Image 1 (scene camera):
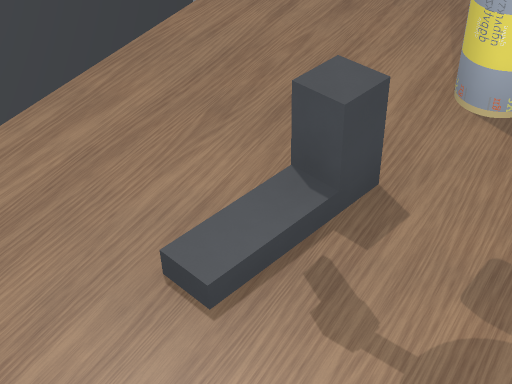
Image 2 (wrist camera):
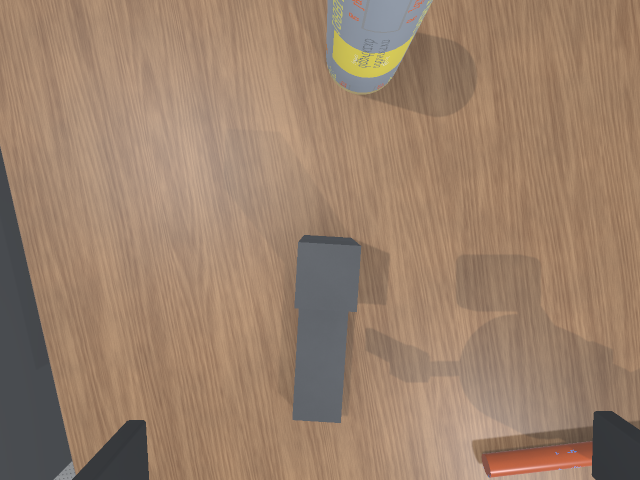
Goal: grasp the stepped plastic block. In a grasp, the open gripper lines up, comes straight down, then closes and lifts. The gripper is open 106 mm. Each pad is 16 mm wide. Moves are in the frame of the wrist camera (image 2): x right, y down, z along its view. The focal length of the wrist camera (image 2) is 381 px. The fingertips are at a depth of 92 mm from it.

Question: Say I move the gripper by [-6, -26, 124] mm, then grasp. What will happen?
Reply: The fingers miss it, and close on air.

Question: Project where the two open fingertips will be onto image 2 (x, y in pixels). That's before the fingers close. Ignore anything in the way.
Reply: [236, 283] and [423, 279]

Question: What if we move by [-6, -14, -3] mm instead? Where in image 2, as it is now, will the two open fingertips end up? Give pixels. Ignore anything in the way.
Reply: [119, 398] and [572, 389]

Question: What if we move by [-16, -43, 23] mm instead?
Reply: [129, 264] and [481, 257]

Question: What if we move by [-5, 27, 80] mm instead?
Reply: [216, 411] and [451, 407]

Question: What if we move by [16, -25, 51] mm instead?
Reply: [252, 308] and [535, 302]
